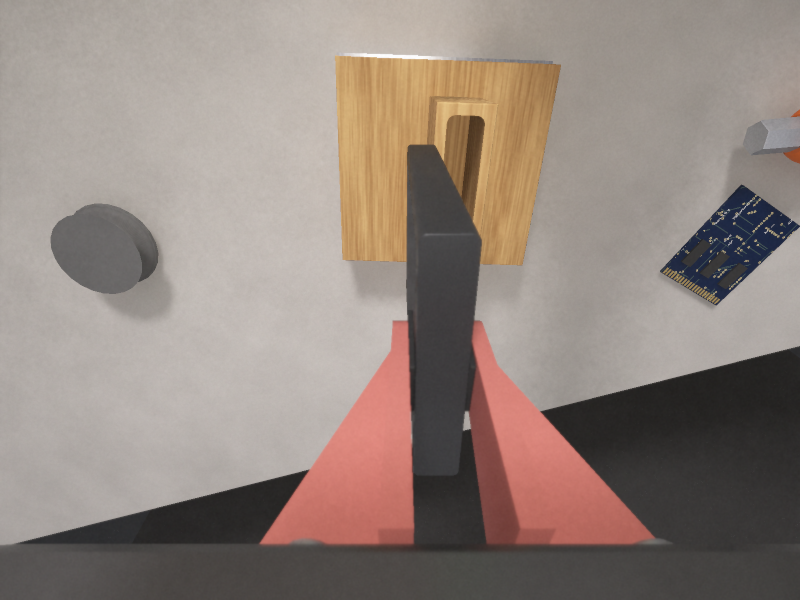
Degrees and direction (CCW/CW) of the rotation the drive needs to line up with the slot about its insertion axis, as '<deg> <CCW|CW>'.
2 CW
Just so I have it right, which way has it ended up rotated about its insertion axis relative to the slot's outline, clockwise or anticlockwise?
Anticlockwise
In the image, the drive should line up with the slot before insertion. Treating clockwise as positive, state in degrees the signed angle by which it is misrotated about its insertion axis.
-2°
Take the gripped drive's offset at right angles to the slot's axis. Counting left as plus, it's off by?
15 mm
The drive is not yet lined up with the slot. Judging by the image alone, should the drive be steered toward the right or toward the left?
Toward the right
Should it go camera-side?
Yes.
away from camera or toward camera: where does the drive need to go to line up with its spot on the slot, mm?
toward camera, 3 mm
